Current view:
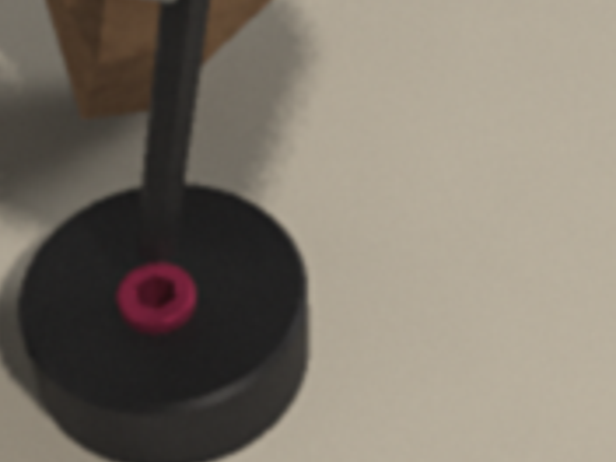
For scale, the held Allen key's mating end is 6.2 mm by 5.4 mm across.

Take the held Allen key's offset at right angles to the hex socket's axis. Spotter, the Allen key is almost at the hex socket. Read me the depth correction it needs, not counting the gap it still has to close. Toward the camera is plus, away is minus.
+3.0 mm
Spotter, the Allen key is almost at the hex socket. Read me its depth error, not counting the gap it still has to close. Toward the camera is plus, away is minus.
-3.0 mm
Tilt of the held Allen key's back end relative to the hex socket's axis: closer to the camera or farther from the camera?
closer
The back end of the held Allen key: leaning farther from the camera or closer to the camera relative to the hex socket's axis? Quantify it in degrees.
5 degrees closer
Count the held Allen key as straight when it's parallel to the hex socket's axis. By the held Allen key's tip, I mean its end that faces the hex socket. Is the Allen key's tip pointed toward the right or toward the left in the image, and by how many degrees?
Toward the left, 9°
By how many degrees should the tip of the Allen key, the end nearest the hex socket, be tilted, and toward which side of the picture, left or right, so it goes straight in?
9° to the right
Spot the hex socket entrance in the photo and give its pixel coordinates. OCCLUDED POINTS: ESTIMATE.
(155, 291)
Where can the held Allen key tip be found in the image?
(154, 249)
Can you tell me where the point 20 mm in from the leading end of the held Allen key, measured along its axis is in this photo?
(165, 163)
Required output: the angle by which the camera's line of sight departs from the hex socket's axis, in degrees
38
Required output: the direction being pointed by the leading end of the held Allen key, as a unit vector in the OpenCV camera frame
[-0.14, 0.63, 0.77]
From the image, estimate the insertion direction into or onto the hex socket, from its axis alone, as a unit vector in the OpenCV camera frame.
[0.04, 0.68, 0.74]
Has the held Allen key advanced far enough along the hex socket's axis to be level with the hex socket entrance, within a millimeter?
no
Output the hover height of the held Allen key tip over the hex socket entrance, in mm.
6.1
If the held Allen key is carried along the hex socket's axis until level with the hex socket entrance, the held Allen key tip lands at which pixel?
(158, 275)
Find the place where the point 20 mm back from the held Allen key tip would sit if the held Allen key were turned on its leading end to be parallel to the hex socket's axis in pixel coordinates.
(139, 156)
